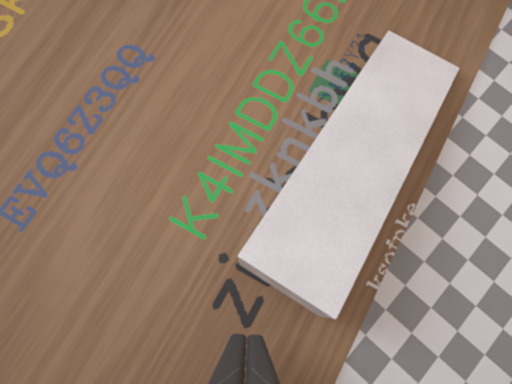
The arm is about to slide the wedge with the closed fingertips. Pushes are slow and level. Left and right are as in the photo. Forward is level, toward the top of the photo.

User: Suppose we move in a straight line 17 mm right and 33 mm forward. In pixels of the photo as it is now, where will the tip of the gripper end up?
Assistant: (297, 242)

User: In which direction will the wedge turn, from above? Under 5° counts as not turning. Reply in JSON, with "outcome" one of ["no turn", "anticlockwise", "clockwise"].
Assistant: {"outcome": "no turn"}
